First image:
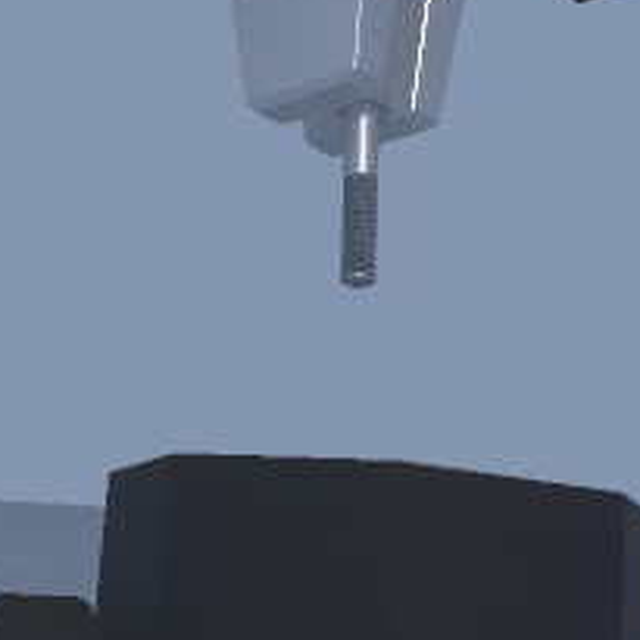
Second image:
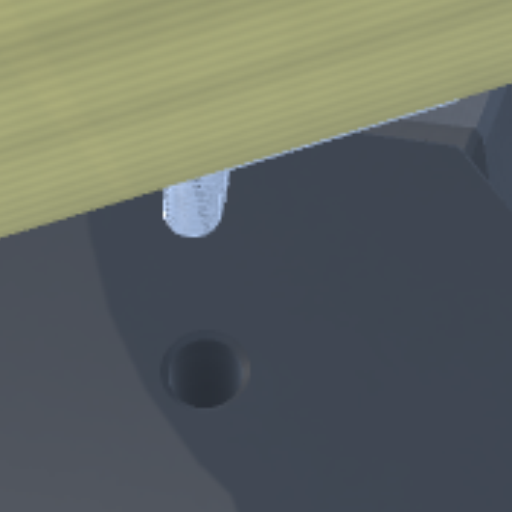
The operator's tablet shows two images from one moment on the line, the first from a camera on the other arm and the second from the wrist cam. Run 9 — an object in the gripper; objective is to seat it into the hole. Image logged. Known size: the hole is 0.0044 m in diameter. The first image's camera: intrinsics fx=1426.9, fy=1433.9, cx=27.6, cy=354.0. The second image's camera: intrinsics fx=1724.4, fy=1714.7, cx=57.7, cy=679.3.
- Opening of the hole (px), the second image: (205,370)
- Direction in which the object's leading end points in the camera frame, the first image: [-0.09, 0.95, -0.29]
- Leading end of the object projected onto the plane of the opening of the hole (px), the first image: (343,485)
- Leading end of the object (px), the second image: (192,211)
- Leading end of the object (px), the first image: (358,282)
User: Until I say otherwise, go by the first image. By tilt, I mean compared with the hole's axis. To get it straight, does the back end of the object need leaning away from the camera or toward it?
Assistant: Toward the camera
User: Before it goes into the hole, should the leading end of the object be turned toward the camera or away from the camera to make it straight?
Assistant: away
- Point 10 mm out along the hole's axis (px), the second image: (200,290)
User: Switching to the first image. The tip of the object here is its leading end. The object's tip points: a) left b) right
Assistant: b
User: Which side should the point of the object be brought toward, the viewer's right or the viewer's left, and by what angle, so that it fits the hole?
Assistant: The viewer's left, 2.3°
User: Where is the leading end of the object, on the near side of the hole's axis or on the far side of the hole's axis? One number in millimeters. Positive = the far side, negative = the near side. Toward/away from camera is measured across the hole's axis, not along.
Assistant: -1
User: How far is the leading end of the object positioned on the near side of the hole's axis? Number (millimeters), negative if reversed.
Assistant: 1
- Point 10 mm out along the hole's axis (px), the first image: (356,367)
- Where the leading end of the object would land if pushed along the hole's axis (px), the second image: (201,361)
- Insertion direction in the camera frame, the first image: [-0.11, 0.98, -0.18]
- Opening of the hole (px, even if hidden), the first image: (348,486)
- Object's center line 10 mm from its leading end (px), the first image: (360,173)
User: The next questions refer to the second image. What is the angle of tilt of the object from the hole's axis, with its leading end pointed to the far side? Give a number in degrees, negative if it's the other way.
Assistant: 2.0
